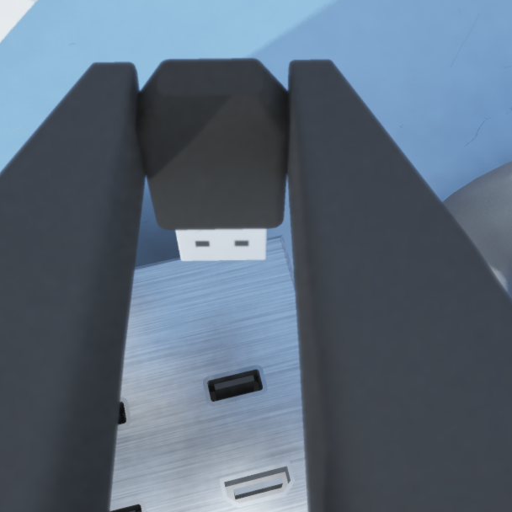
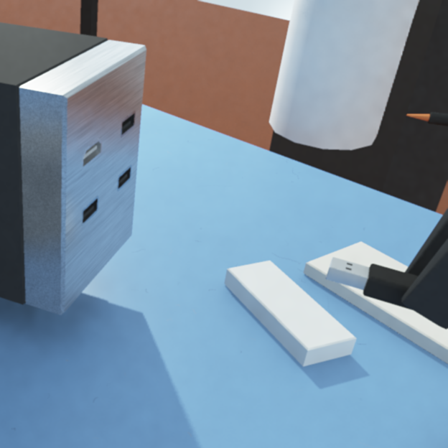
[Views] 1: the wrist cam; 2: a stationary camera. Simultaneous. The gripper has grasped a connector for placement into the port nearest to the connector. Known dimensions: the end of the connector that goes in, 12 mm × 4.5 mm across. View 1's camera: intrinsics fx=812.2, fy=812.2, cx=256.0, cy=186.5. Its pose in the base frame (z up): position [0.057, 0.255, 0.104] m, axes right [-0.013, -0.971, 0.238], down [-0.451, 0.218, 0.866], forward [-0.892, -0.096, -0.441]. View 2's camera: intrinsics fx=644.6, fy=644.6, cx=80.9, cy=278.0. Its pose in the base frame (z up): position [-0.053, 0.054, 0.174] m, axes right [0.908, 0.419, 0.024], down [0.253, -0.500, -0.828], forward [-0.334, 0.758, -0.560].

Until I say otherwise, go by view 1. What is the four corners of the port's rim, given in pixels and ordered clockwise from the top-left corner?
(206, 381), (258, 368), (263, 389), (211, 402)
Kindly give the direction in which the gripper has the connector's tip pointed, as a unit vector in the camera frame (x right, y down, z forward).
[0.00, 0.49, 0.87]
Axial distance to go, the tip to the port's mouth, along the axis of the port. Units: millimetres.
87 mm
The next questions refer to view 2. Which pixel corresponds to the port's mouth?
(90, 210)
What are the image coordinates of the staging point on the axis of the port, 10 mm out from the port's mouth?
(114, 216)
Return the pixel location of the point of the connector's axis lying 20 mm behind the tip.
(393, 286)
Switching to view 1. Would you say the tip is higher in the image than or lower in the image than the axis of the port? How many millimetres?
Lower, 1 mm
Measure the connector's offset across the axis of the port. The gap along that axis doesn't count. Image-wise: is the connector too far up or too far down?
Too far down
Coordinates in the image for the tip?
(223, 246)
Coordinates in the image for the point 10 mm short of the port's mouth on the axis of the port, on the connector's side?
(234, 374)
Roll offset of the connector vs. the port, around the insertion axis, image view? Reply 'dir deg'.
cw 13
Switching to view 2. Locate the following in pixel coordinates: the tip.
(329, 267)
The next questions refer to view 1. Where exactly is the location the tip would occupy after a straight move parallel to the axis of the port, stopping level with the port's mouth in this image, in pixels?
(231, 389)
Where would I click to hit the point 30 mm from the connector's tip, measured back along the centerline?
(214, 129)
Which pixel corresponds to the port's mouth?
(235, 385)
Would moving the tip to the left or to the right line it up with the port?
Right
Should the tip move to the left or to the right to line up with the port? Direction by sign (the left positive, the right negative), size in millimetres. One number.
-1
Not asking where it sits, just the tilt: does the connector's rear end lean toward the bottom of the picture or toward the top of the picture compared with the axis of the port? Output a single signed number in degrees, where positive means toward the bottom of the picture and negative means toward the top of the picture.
-2
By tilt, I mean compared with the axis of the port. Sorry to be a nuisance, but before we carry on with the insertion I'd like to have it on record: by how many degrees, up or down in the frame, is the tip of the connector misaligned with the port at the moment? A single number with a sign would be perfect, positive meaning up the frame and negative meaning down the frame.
-2°
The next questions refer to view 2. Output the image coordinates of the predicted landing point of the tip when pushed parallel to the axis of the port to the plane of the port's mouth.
(91, 207)
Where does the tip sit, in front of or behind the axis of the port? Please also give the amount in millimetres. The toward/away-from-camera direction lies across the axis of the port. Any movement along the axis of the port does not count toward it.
Behind, 1 mm
